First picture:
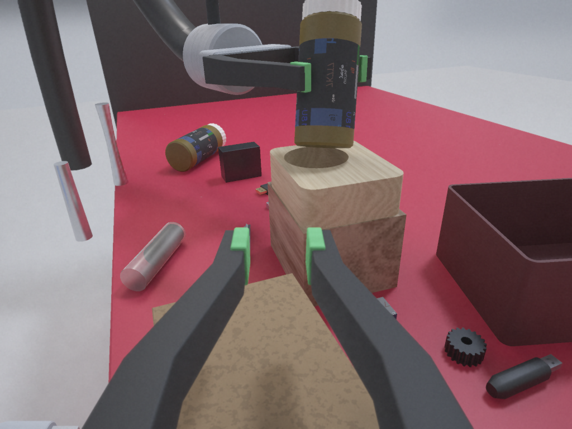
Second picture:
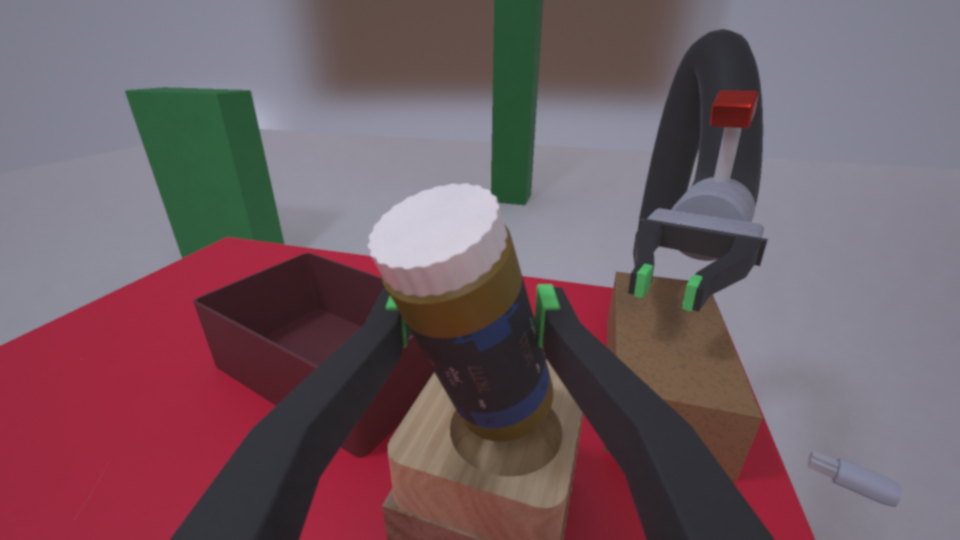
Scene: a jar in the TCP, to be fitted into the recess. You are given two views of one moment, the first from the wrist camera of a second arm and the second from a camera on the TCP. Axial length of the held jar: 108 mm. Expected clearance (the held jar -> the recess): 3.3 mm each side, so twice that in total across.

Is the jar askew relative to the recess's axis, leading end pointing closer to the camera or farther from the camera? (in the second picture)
farther

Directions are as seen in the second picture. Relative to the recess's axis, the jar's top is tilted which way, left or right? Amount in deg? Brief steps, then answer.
Leading end at (505, 396)
50 mm back along its center line: (478, 332)
If it were straight, that would be at (509, 310)
The difference has a component of 29.0 px left
At about 2.34 px/mm, that's 29.0 / 2.34 = 12.4 mm
Its top leans asin(12.4 / 50) = 14° that way, so its leading end points right
Answer: left, 14 degrees

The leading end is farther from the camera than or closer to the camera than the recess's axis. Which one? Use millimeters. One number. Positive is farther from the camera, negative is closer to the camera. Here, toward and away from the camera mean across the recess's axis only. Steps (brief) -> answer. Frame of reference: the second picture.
The second picture: leading end at (505, 396), recess at (505, 427)
The first picture: leading end at (323, 146), recess at (316, 156)
Let g be the gap along the axis, d the offset away from the second picture's camera, and s the offset to the right in the second picture
s ≈ -0.8 mm
In the second picture it looks 14.0 mm out along the axis: 0.68 g + 0.73 d = 14.0
In the first picture it looks 7.9 mm out along the axis: 0.94 g - 0.27 d - 0.19 s = 7.9
Solving: g = 10.8 mm, d = 9.1 mm
Answer: +9.1

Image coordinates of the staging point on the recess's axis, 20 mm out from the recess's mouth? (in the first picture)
(316, 133)

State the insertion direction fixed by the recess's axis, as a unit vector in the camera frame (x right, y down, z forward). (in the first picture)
[0.03, 0.88, 0.47]

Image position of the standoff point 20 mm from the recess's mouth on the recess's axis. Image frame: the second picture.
(507, 395)

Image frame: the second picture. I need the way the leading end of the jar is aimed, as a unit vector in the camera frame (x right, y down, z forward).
[0.26, 0.72, 0.64]

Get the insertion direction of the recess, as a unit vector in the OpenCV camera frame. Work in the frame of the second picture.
[-0.01, 0.89, 0.45]

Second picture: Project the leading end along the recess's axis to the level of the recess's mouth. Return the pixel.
(504, 412)

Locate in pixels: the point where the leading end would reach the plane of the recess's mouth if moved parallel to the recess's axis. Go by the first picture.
(323, 159)
